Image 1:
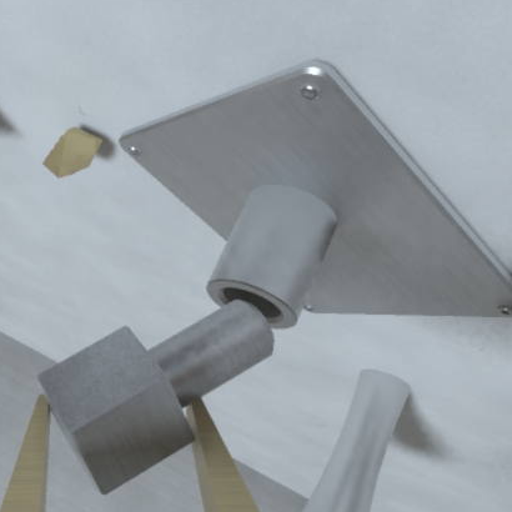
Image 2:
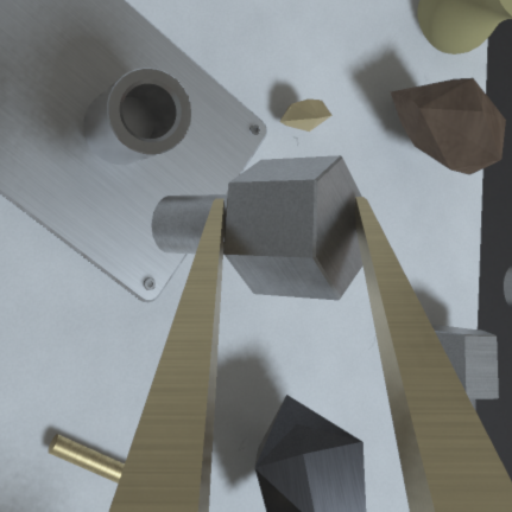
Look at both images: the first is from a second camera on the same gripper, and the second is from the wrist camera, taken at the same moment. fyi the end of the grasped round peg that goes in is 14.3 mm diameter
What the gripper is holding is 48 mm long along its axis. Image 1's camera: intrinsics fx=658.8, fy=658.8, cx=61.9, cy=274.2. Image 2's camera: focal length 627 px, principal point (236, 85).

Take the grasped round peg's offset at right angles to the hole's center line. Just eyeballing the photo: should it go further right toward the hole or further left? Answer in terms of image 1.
It should go further left.
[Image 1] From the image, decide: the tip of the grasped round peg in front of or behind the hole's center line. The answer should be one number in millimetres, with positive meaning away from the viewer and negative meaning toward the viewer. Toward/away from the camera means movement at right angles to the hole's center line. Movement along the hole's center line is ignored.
-32
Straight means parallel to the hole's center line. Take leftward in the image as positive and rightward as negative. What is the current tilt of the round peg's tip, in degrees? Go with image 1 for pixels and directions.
-33°
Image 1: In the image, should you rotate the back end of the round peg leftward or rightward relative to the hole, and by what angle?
Rightward, 33°
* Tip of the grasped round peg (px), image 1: (258, 324)
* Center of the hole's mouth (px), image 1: (249, 305)
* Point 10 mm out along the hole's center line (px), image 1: (235, 337)
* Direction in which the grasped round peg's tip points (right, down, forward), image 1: [0.87, -0.47, 0.16]
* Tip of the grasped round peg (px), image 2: (164, 223)
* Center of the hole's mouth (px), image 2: (151, 110)
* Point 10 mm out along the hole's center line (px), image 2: (162, 104)
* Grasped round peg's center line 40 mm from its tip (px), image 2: (307, 225)
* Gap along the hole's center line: 16 mm
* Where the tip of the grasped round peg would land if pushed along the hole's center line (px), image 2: (145, 224)
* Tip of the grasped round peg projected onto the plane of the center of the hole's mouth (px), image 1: (284, 263)
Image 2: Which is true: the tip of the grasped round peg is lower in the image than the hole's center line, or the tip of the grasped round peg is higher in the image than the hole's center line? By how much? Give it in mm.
Lower, 31 mm
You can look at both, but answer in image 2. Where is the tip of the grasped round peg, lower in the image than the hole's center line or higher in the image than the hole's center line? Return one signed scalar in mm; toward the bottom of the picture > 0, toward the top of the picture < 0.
31
